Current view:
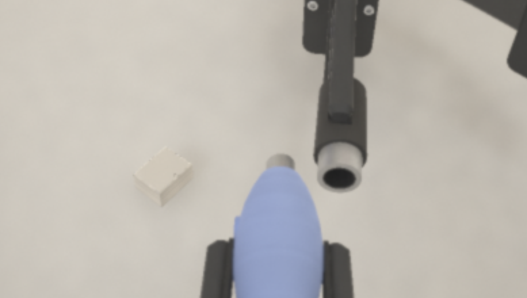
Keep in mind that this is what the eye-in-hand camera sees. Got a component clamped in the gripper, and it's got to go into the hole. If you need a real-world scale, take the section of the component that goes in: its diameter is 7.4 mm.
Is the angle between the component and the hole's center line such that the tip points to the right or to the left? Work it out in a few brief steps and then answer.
Tip at (280, 163)
30 mm back along its center line: (278, 258)
If it were straight, that would be at (265, 264)
The difference has a component of 12.7 px to the right
At about 4.63 px/mm, that's 12.7 / 4.63 = 2.7 mm
Its rear end leans asin(2.7 / 30) = 5° that way, so its tip points to the left
Answer: Left
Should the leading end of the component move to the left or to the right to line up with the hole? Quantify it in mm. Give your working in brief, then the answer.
Tip at (280, 163), hole at (339, 178)
Gap along the axis ≈ 3.2 mm
Pushed straight in, it lands at (282, 154)
Its miss has a component of 59.3 px to the left
Scale that way ≈ 3.8 px/mm
Offset = 59.3 / 3.8 = 15.6 mm
Answer: 15.6 mm right
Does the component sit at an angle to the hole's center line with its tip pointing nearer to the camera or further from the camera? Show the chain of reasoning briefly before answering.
If it were straight, the component would be seen about 48° from end-on
It's seen about 43° from end-on
Its rear end leans 48 - 43 = 5° nearer to the camera, so its tip points further from the camera
Answer: Further
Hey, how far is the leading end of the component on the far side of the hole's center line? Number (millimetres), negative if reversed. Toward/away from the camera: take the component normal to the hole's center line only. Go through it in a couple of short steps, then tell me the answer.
Tip at (280, 163), hole at (339, 178)
Gap along the axis ≈ 3.2 mm
Pushed straight in, it lands at (282, 154)
Its miss has a component of 18.4 px nearer to the camera
Scale that way ≈ 2.52 px/mm
Offset = 18.4 / 2.52 = 7.3 mm
Answer: -7.3
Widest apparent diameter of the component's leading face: 29 px
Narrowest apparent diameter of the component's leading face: 21 px
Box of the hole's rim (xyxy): [323, 168, 355, 188]
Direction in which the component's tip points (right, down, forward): [0.01, -0.59, 0.81]
